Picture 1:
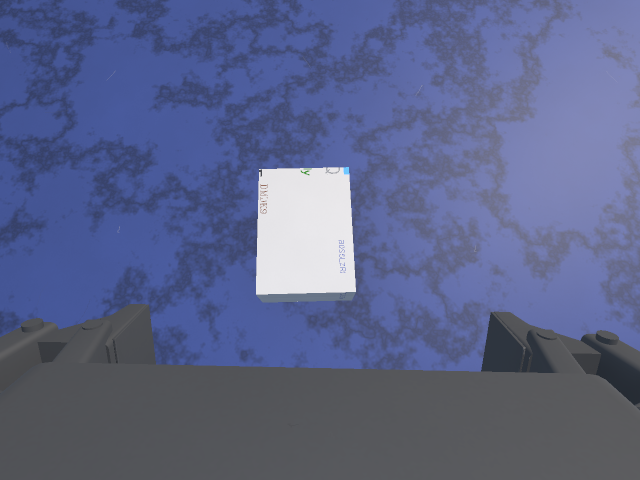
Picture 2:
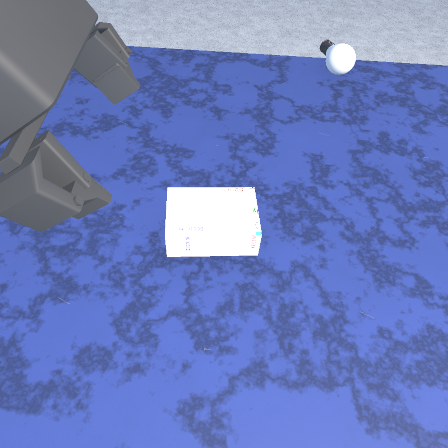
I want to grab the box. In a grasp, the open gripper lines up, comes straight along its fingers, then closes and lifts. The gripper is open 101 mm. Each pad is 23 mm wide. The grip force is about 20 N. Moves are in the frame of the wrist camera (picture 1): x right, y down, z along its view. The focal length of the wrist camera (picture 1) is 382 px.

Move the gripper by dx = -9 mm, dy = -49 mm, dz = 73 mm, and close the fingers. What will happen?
The fingers miss it, and close on air.

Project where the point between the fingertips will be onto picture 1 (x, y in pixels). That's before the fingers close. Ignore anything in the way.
(300, 203)

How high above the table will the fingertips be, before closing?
37 mm

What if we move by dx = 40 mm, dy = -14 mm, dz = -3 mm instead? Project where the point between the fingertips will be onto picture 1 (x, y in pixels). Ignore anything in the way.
(455, 298)

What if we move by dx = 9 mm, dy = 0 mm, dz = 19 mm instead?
(345, 327)

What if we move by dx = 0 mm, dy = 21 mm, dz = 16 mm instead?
(319, 389)

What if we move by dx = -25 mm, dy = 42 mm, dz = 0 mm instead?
(237, 478)
